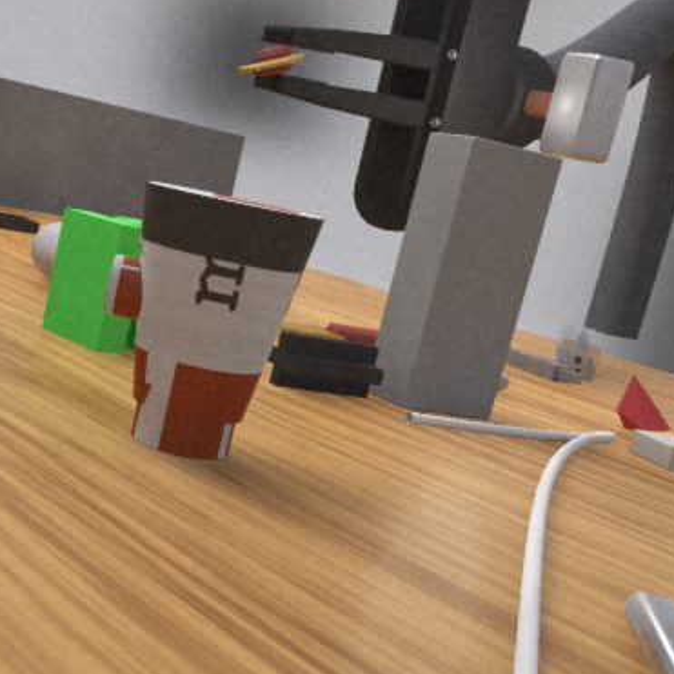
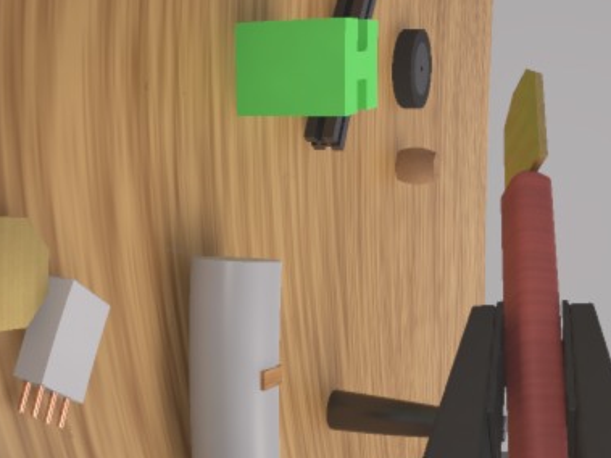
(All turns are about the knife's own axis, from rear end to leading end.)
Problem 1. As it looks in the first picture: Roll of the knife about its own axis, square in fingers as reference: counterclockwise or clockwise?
Counterclockwise
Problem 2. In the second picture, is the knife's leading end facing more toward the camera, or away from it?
Away
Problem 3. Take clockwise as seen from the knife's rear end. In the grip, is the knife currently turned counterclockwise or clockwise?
Clockwise
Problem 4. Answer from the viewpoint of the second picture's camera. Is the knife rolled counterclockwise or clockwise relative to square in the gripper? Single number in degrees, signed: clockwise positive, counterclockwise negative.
22
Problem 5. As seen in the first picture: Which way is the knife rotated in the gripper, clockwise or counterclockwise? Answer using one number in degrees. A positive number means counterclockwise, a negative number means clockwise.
22
